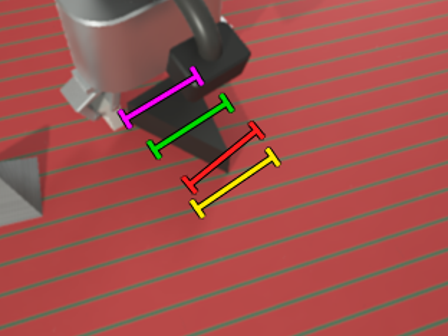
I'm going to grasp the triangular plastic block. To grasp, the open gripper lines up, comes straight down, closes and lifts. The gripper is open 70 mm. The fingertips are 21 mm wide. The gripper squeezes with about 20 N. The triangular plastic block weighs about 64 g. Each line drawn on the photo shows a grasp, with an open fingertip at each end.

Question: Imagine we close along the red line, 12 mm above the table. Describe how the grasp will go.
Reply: It's held firmly, and lifts cleanly.
